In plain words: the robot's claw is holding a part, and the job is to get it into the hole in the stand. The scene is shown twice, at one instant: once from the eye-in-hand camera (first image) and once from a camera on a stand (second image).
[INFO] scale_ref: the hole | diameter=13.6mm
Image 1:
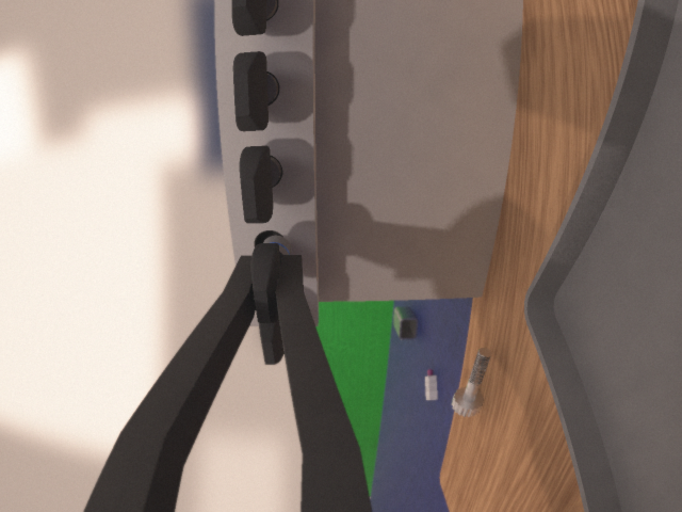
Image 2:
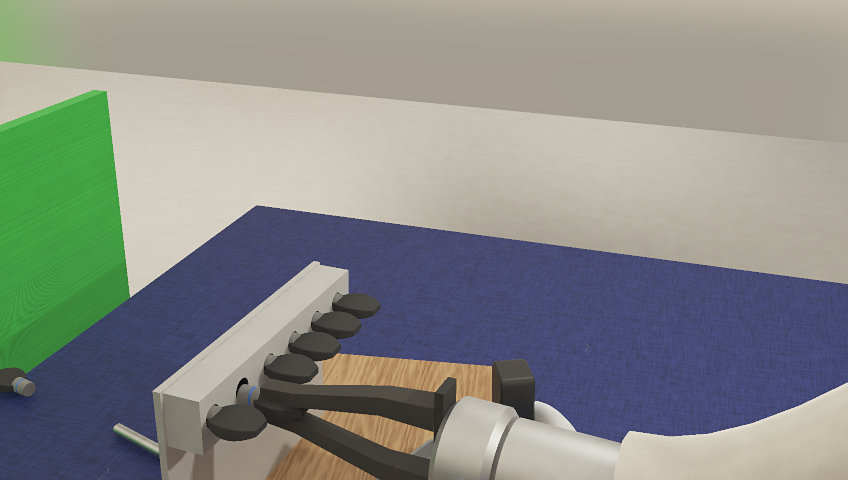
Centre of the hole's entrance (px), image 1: x=270, y=245
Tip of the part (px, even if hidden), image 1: x=276, y=248
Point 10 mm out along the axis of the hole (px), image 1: x=267, y=256
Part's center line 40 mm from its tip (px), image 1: x=264, y=297
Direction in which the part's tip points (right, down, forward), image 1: [-0.04, -0.46, 0.89]
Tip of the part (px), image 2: x=241, y=394
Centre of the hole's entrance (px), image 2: x=242, y=389
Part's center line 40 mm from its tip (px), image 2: x=298, y=406
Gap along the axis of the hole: 0.3 mm
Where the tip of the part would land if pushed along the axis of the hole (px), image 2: x=241, y=393
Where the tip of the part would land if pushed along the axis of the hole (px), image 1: x=276, y=247
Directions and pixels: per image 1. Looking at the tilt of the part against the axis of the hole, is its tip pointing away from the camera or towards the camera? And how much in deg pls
Away, 1 degree
